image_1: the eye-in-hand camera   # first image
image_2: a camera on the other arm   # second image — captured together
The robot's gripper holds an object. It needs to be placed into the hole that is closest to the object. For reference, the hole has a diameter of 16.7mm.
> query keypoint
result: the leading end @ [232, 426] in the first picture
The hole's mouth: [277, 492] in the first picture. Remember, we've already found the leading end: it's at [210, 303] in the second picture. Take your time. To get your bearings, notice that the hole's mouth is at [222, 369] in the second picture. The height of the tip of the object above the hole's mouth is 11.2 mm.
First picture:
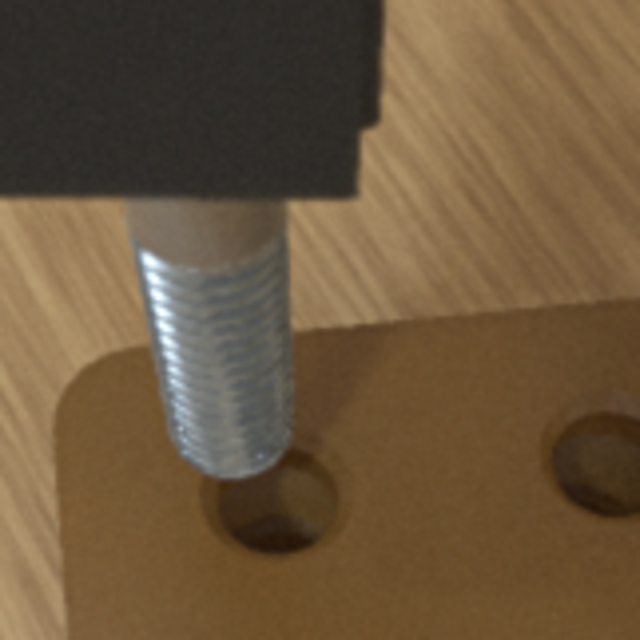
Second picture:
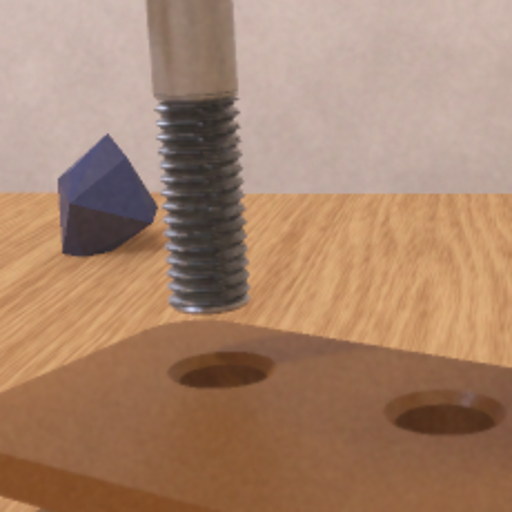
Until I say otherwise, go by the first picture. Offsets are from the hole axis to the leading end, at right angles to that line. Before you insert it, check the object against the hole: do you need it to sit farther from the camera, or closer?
Closer

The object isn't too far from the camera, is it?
Yes, it is.

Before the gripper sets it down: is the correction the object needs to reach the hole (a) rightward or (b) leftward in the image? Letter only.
a

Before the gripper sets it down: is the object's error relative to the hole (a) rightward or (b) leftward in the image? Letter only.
b

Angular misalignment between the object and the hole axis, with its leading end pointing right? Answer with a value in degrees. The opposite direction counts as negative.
0.6
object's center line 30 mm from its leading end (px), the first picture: [214, 272]
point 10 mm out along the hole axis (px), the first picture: [275, 454]
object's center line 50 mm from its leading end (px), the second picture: [191, 36]
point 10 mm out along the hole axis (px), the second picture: [219, 318]
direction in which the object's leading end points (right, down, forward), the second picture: [0.05, 0.96, 0.27]
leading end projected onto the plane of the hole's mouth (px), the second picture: [213, 359]
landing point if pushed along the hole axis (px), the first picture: [236, 470]
